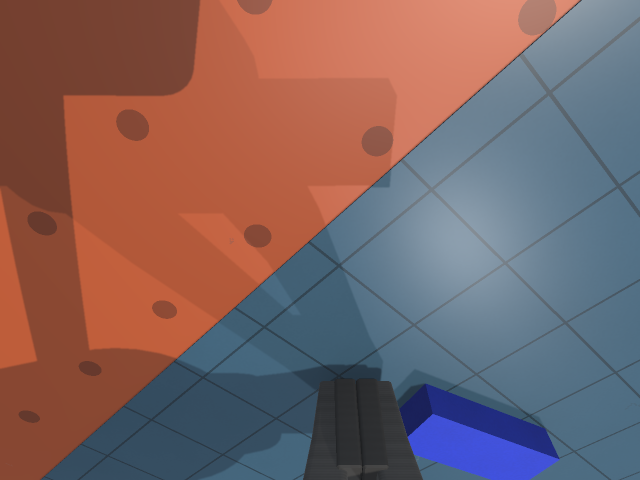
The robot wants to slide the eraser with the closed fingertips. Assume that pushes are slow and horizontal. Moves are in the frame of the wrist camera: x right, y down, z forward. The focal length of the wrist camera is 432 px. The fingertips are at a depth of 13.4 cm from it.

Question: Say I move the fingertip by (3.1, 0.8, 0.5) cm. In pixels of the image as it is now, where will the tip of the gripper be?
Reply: (450, 415)

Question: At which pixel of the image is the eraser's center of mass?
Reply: (473, 438)

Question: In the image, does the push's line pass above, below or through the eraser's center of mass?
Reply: Above it

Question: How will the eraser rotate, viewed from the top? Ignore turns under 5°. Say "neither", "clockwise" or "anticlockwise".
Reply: clockwise

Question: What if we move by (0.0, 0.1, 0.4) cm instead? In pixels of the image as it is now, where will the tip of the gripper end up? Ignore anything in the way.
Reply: (353, 396)
